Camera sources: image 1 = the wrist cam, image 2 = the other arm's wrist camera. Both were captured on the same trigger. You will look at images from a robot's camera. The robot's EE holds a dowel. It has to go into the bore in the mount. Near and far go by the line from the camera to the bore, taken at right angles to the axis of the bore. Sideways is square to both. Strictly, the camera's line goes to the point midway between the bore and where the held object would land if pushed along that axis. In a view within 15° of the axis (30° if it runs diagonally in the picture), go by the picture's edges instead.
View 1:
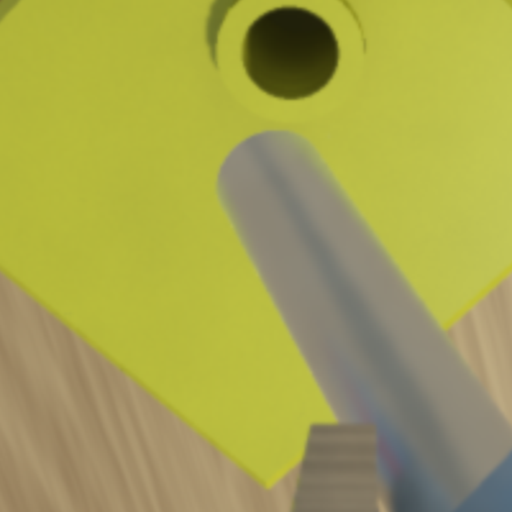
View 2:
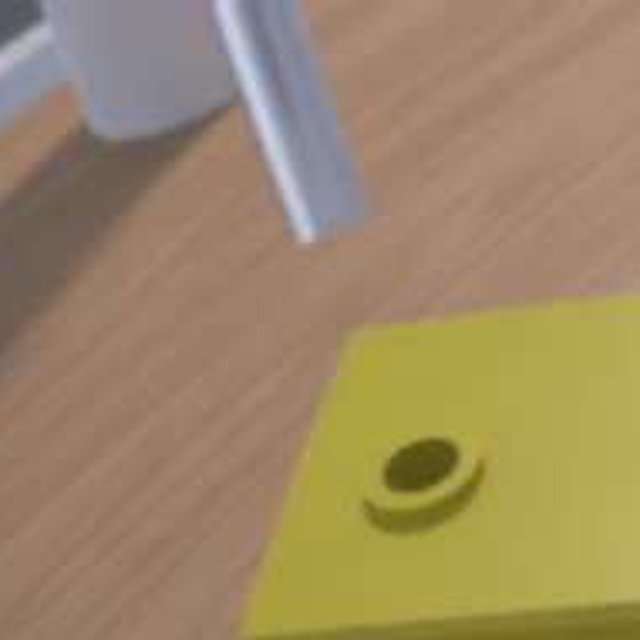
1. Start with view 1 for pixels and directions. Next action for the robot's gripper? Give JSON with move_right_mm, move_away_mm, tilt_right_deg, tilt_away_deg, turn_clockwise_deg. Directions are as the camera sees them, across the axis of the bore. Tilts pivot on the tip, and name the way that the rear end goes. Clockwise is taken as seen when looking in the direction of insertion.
{"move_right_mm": -0.1, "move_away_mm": 0.1, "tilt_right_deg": -20, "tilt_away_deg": -2, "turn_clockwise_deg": 0}
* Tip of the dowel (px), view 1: (270, 180)
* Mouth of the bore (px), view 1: (290, 53)
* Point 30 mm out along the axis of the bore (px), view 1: (276, 134)
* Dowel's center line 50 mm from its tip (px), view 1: (457, 480)
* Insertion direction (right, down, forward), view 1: [0.01, -0.35, 0.94]
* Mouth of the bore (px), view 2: (420, 465)
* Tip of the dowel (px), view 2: (331, 227)
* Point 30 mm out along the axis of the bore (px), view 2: (361, 307)
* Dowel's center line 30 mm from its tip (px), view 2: (259, 22)
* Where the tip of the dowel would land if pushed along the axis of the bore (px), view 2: (419, 465)
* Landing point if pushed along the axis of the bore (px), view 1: (291, 52)
